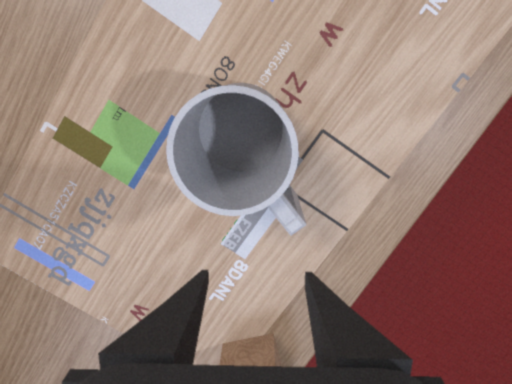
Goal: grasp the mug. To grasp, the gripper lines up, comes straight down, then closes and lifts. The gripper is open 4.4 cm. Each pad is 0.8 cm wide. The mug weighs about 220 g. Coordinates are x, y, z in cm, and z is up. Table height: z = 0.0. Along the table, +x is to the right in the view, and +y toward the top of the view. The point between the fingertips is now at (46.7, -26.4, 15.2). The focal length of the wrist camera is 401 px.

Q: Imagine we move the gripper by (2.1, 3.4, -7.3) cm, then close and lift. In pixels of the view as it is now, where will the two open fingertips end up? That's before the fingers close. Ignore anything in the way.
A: (255, 168) and (328, 170)

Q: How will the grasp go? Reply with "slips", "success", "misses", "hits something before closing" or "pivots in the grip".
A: success

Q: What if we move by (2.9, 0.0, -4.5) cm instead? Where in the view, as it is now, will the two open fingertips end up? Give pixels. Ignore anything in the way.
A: (270, 238) and (348, 240)

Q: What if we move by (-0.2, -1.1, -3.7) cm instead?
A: (213, 261) and (293, 263)
